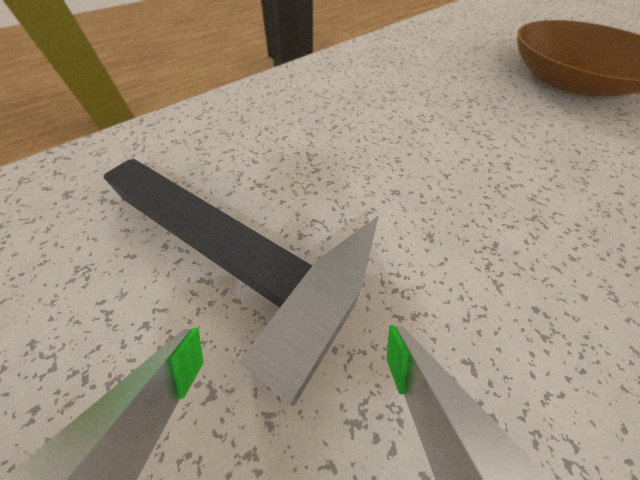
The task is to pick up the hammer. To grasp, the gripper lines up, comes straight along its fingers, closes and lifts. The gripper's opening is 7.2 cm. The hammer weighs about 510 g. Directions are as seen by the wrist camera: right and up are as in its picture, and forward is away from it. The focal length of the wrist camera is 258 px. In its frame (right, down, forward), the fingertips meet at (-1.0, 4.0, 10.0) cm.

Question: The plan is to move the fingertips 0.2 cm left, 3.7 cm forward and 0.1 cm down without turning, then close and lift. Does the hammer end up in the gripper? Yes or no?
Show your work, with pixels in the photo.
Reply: Open fingertips: (229, 319) and (365, 317)
Their height above the table: 0.8 cm
Way in: clear.
The fingers overlap it by 4.0 cm from their tips.
Width at the pads: 4.6 cm
Once gripped, the pads press on it head-on.
Weight: about 510 g
Center of mass: (306, 299)
The pads can hold that.
Answer: Yes

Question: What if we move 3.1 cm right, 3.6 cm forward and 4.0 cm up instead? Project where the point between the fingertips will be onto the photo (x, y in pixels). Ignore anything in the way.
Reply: (361, 241)

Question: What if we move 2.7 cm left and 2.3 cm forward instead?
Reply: (242, 324)
